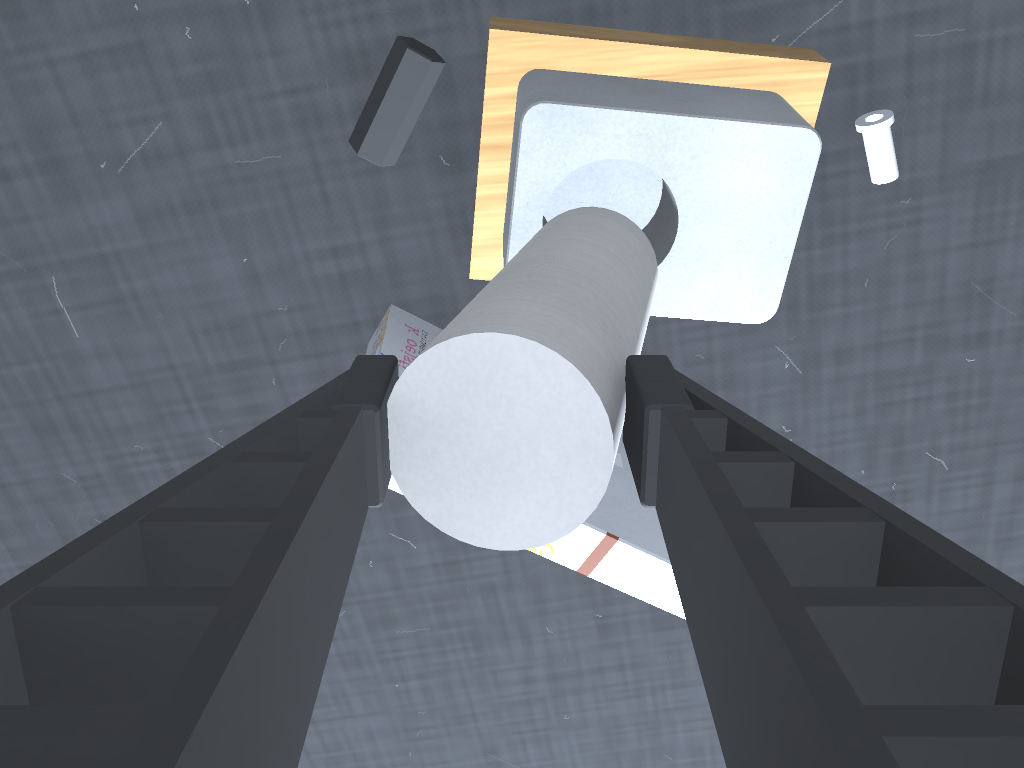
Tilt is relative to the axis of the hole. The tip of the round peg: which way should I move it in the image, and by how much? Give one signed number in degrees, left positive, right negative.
9°
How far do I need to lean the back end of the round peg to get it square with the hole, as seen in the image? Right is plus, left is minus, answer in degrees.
9°
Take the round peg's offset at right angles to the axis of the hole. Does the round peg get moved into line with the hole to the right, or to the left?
right
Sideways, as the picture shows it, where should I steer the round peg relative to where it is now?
Further right
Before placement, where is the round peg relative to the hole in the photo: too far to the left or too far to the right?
It's too far to the left.
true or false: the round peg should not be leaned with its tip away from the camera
true
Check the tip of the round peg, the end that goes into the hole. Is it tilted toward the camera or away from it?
Away from it
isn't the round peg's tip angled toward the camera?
no
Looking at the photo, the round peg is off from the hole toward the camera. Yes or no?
No
